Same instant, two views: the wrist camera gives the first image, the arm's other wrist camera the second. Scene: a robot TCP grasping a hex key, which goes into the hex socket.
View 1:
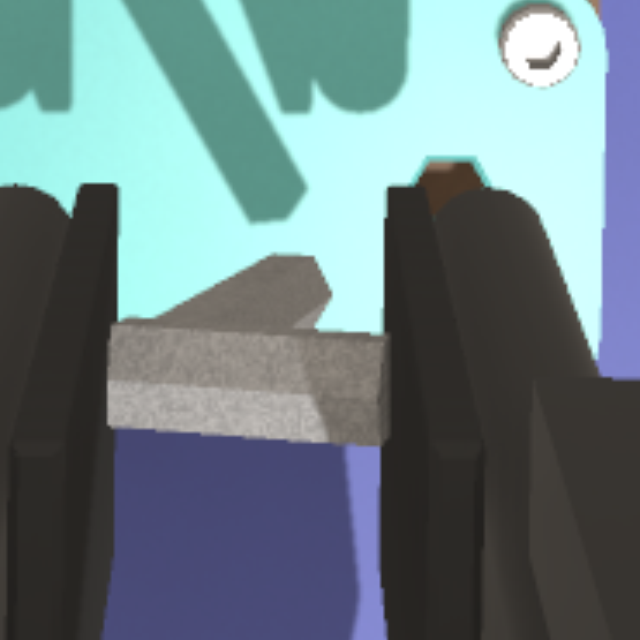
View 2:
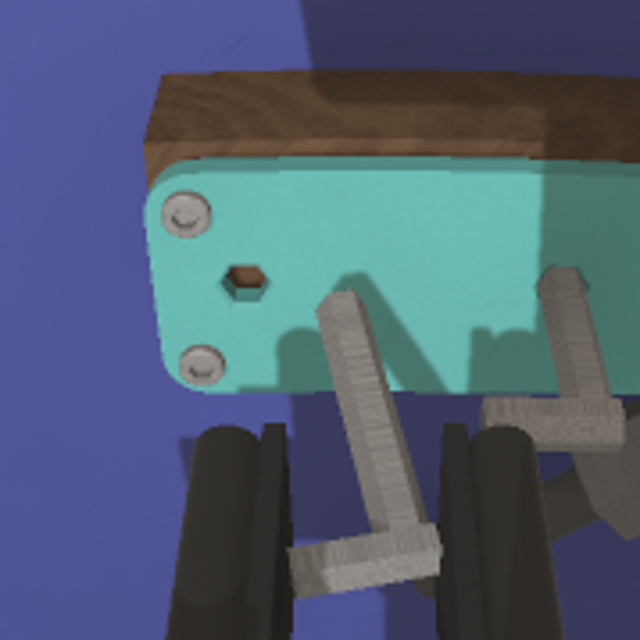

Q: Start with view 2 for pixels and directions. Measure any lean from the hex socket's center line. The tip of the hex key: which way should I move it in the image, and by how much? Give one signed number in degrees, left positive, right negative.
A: -14°

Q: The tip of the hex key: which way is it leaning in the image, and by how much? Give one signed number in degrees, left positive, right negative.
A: 14°

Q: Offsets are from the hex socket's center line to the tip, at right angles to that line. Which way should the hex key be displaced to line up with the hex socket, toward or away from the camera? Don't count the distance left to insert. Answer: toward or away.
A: away

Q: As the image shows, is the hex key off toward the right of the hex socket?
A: Yes

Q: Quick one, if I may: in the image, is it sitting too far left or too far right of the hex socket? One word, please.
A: right

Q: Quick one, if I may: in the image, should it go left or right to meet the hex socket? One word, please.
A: left

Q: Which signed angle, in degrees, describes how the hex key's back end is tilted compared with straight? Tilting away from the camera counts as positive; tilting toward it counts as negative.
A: +13°

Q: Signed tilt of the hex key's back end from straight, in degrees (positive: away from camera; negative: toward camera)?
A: +13°
